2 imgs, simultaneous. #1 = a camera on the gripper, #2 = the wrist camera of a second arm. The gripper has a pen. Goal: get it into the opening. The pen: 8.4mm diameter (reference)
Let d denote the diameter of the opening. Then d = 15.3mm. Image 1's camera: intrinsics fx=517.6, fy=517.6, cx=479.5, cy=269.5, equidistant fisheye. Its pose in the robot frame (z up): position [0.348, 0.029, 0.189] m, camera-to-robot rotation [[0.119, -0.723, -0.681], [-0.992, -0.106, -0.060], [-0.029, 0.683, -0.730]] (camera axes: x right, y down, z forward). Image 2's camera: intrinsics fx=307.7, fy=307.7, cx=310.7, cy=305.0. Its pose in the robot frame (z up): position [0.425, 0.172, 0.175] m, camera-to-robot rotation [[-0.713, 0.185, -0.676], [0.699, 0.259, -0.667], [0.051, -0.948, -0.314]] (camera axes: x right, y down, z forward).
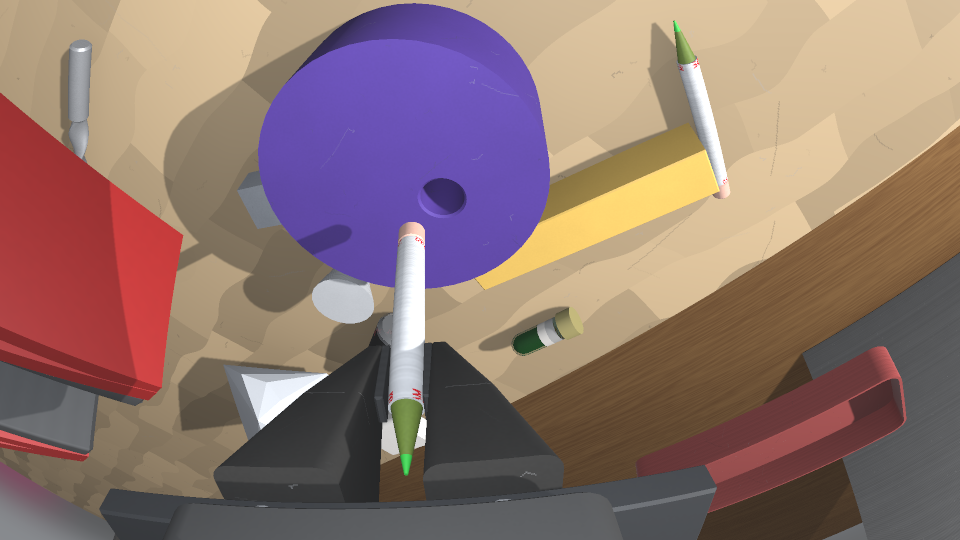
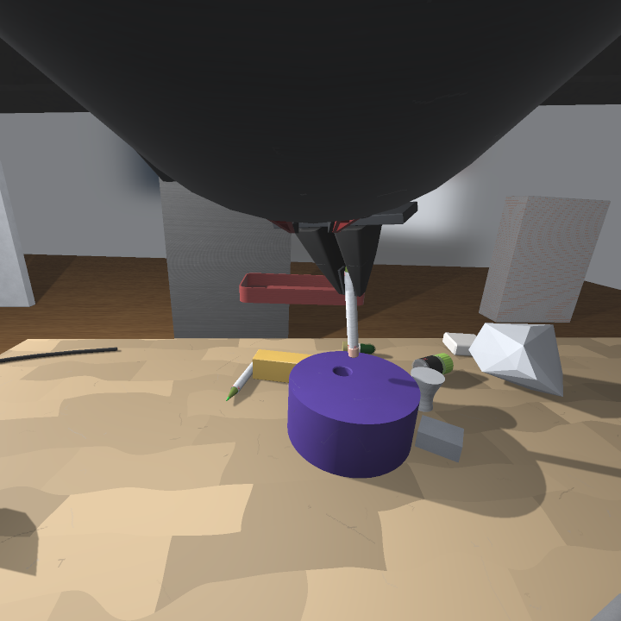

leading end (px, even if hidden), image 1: (412, 231)
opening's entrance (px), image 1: (442, 198)
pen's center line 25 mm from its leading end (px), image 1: (410, 280)
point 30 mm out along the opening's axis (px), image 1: (433, 256)
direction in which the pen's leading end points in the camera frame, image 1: [-0.08, -0.62, 0.78]
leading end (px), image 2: (353, 356)
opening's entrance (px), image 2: (342, 370)
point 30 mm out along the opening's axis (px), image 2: (345, 337)
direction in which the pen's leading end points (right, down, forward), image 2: [0.08, 0.95, 0.30]
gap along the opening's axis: 16.4 mm
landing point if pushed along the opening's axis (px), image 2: (351, 374)
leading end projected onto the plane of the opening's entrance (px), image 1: (418, 201)
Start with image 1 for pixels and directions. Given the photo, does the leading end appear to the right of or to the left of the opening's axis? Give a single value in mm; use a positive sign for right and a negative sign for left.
-7.9
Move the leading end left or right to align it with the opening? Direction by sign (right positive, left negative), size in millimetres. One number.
7.9
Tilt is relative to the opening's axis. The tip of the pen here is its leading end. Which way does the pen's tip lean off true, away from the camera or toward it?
Away
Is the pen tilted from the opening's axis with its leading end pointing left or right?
left
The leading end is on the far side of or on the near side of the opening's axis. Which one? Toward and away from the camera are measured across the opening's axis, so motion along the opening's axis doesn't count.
far side
